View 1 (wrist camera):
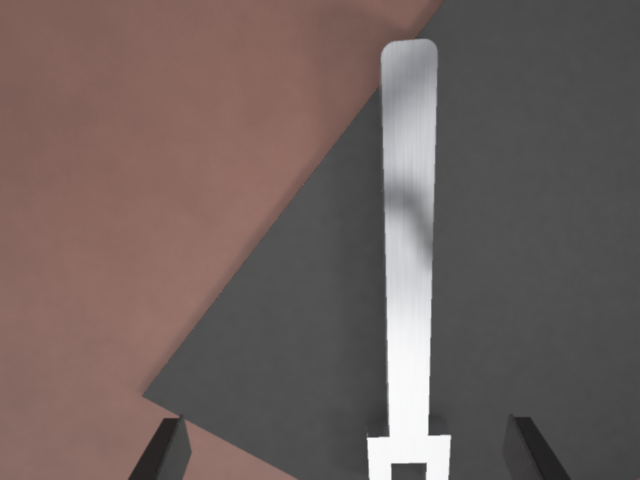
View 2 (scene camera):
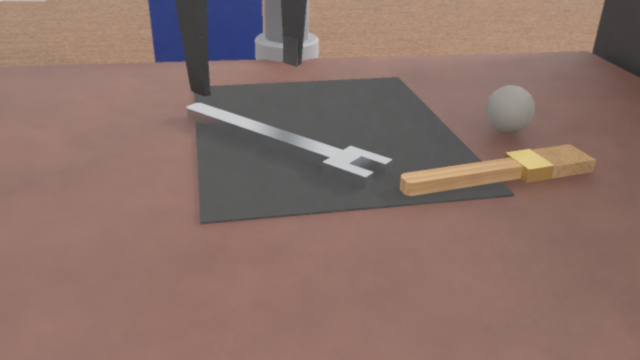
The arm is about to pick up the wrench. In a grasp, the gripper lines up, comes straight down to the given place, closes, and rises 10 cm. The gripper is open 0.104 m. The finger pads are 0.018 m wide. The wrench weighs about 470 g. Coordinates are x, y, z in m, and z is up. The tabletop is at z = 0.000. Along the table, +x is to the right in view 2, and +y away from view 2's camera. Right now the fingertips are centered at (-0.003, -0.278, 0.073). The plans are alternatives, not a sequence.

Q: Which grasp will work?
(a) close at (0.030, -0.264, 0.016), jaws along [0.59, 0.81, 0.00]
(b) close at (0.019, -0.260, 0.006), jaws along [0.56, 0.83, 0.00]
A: (b)

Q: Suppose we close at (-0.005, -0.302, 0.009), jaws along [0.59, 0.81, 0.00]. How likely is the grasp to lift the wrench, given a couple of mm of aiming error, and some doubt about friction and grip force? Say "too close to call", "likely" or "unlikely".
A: unlikely

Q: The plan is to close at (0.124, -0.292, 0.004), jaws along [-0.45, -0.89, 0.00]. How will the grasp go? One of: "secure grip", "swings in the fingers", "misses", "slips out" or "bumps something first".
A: bumps something first

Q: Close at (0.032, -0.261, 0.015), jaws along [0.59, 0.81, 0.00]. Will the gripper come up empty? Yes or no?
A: Yes

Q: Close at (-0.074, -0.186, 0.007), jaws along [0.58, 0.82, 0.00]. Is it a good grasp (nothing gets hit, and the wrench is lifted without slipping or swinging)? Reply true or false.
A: false

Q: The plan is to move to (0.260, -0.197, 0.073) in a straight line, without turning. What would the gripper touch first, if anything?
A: Nothing
